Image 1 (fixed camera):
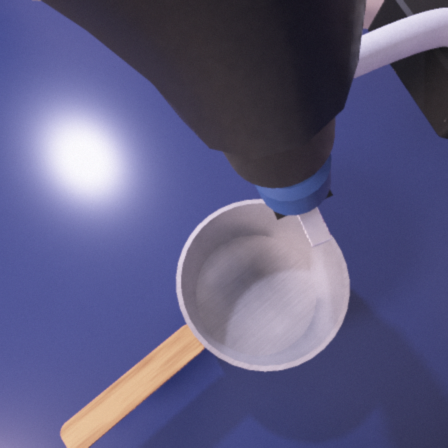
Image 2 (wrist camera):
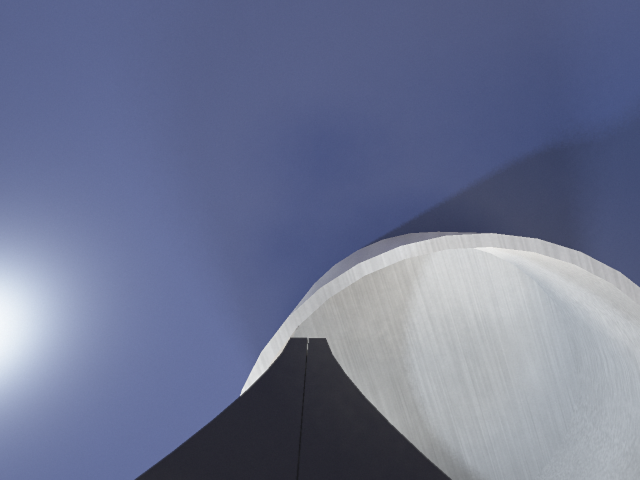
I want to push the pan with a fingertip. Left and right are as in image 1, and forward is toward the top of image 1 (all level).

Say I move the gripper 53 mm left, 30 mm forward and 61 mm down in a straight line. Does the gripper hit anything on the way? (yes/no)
yes
